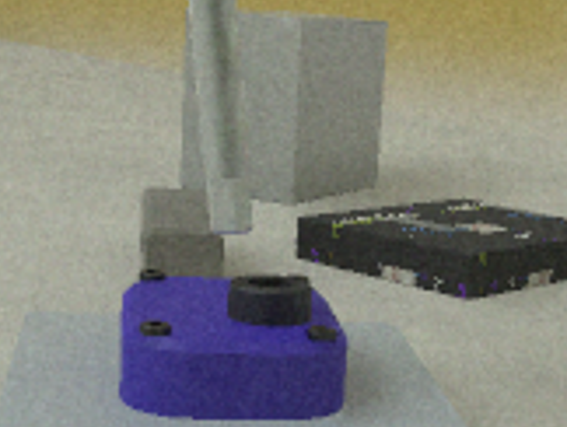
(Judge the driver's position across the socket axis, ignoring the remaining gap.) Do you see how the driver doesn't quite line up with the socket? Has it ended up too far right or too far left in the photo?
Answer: It's ended up too far left.
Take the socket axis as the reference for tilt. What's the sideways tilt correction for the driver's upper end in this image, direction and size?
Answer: Right, 7.1°
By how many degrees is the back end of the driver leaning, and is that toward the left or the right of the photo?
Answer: 7.1°, toward the left.
